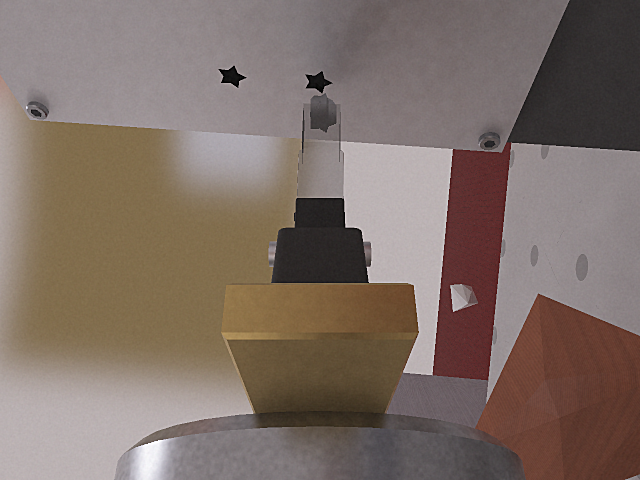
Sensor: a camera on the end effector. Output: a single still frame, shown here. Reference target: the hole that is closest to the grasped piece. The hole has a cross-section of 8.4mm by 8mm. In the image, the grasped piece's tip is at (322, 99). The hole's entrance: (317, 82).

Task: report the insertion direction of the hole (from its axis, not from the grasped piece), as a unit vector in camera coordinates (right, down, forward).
[0.09, -0.85, 0.52]
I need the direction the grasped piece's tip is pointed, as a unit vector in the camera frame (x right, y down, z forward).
[0.02, -0.86, 0.52]
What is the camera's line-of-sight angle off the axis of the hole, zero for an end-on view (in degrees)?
42 degrees
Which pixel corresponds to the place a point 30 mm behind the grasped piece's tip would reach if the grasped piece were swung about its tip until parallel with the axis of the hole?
(311, 184)
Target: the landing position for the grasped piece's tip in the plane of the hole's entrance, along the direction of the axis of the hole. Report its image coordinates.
(324, 87)
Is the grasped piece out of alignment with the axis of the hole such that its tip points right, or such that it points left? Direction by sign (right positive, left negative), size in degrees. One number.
-4
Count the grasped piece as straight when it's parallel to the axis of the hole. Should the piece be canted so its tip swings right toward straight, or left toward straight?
Right
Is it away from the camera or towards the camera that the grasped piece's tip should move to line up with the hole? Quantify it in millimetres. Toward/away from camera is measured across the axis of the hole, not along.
towards, 1.6 mm
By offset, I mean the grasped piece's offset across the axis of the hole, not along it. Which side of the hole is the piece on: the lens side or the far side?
the far side
